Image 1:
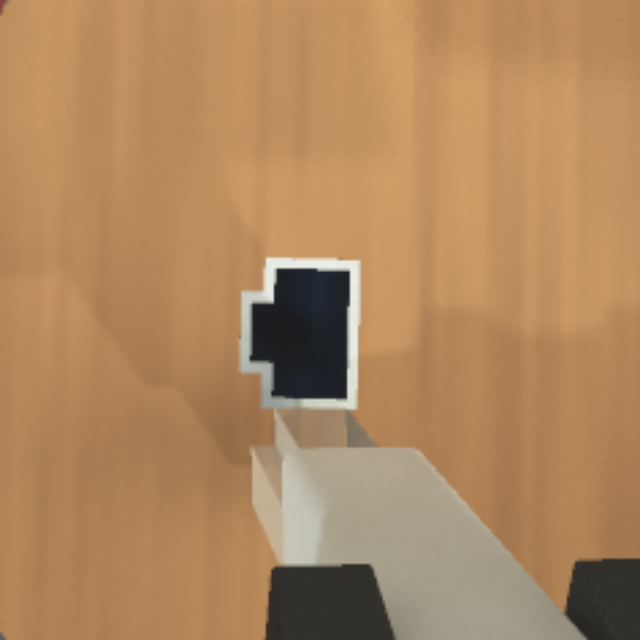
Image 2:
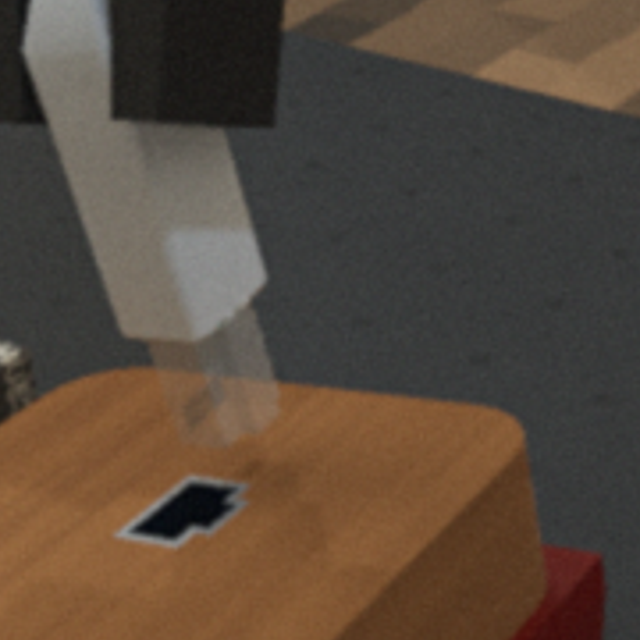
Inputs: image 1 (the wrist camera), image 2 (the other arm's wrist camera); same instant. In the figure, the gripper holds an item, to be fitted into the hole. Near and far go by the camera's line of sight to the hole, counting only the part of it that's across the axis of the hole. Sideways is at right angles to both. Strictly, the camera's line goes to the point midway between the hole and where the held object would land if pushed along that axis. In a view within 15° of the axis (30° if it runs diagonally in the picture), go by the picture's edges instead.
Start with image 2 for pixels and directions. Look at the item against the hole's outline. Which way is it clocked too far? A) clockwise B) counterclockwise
B

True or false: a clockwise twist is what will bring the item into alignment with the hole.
True

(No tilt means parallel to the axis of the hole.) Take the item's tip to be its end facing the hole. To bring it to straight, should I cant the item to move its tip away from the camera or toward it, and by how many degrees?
Tip toward the camera, 4°

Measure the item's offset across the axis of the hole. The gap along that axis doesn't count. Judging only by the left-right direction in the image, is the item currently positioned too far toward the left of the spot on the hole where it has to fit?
No

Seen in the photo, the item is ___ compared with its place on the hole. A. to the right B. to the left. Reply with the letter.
A

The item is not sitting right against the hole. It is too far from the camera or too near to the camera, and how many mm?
Too far from the camera, by 6.6 mm.

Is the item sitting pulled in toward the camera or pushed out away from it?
Pushed out away from the camera, 6.6 mm.
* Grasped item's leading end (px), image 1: (311, 473)
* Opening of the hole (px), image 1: (310, 333)
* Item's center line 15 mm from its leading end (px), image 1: (354, 544)
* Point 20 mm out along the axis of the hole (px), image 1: (368, 419)
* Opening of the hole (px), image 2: (183, 510)
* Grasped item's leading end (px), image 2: (231, 421)
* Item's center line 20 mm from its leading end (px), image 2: (183, 270)
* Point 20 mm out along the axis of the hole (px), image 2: (140, 354)
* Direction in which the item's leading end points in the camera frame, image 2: [0.18, 0.81, 0.56]
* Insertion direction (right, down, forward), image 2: [0.15, 0.86, 0.50]
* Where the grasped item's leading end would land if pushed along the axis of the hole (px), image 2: (243, 469)
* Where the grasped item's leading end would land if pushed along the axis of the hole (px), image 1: (295, 442)
